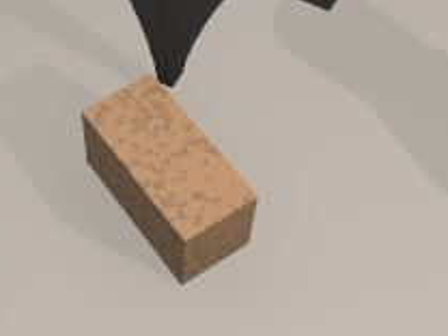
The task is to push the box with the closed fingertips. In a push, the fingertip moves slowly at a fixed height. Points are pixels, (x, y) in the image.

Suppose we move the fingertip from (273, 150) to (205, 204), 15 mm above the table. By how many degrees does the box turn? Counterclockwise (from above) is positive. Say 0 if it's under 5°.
-23

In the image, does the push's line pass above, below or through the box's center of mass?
Below it

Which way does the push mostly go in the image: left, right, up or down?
left
